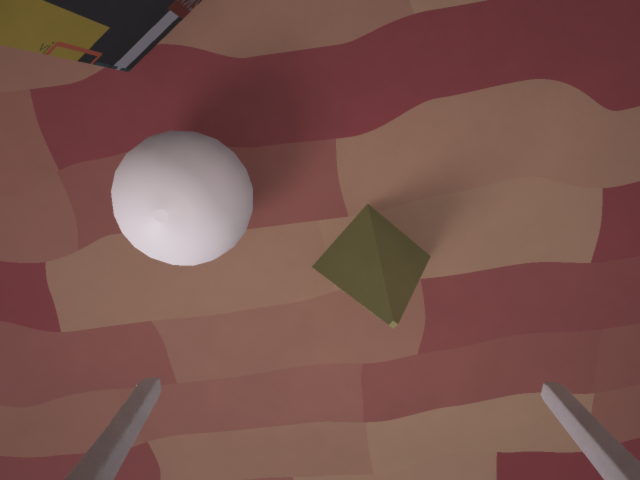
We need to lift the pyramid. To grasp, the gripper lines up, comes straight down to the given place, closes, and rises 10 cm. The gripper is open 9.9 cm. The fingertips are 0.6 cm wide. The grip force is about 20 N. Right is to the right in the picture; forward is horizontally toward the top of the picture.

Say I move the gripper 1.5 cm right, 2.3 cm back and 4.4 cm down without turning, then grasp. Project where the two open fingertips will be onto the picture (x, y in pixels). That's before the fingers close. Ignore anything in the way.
(252, 357) and (509, 361)

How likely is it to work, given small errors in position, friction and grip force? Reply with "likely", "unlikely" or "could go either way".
unlikely

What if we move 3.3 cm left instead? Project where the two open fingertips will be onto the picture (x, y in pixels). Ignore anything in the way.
(31, 385) and (414, 389)

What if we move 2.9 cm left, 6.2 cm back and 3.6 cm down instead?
(142, 454) and (392, 457)

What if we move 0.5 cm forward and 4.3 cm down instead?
(204, 294) and (479, 298)

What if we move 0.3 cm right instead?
(170, 384) and (551, 389)

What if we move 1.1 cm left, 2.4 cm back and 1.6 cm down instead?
(152, 415) and (466, 418)
